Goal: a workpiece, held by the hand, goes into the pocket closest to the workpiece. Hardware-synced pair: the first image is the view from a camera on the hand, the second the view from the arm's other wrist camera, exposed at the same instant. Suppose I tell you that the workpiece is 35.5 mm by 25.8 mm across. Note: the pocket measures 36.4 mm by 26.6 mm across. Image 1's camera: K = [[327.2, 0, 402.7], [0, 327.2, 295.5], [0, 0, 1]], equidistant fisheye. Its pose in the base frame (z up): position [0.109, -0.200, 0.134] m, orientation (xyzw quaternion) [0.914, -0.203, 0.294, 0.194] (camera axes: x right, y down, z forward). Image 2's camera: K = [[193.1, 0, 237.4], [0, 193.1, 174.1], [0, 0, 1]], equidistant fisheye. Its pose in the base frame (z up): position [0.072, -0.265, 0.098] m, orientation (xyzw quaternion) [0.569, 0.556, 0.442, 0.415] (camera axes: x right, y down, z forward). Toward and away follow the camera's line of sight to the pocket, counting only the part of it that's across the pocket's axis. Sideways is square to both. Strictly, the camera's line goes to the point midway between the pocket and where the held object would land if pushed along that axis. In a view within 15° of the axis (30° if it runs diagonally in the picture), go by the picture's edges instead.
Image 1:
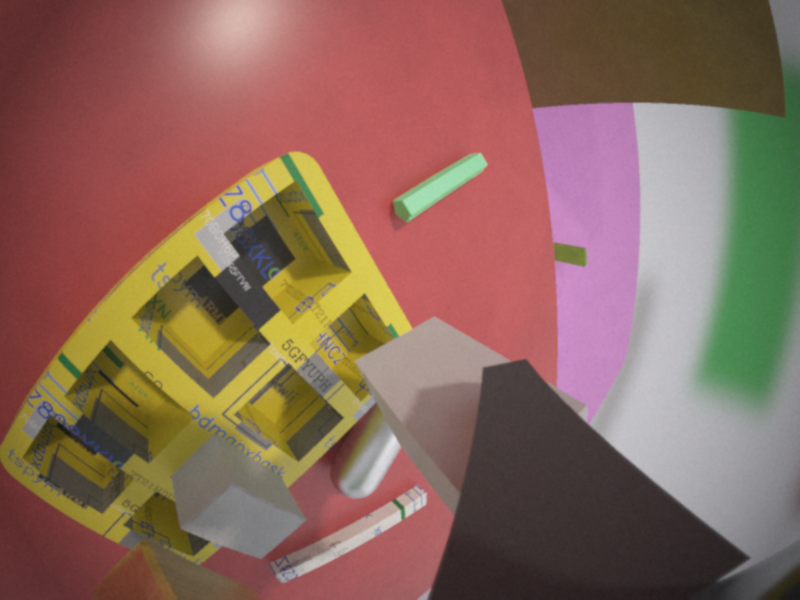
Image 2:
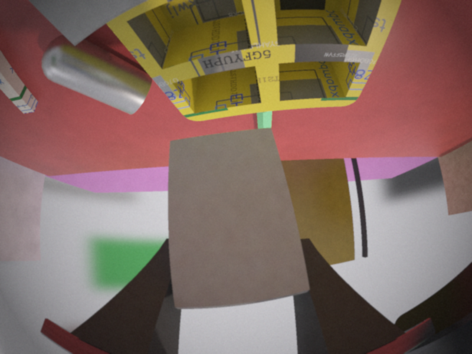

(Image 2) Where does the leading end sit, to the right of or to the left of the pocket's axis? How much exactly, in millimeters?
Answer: 1 mm right
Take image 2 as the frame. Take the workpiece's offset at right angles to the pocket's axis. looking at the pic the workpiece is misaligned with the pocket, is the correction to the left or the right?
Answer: to the left
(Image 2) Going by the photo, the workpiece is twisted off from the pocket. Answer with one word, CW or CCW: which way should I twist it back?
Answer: CCW
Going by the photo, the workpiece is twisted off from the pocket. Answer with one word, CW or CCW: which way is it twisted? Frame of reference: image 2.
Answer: CW
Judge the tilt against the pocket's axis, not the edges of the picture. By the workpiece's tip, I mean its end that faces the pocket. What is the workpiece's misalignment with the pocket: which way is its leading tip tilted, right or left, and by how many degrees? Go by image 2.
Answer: Left, 5 degrees
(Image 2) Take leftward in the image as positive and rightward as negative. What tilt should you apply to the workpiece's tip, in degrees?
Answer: -5°
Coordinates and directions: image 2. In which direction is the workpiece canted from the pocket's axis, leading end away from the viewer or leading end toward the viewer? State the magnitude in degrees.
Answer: 12° away
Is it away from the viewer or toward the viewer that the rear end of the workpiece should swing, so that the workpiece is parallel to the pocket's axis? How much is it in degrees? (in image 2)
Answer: 12° away
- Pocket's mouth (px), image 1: (362, 351)
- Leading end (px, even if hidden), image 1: (414, 383)
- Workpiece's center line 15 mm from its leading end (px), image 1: (439, 409)
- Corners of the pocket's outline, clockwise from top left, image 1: (308, 343), (364, 292), (405, 356), (360, 401)
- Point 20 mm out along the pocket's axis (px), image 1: (394, 372)
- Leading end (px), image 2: (223, 152)
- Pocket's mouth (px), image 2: (220, 92)
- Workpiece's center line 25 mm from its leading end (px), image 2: (230, 213)
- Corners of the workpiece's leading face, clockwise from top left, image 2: (172, 140), (268, 127), (262, 162), (188, 172)
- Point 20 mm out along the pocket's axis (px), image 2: (219, 129)
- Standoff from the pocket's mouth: 31 mm
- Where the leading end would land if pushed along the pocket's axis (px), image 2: (222, 92)
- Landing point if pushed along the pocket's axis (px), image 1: (361, 348)
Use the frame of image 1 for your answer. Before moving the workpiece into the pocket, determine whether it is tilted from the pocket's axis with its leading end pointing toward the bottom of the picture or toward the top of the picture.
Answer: Up
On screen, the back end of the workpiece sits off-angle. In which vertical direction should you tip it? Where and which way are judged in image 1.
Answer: Up
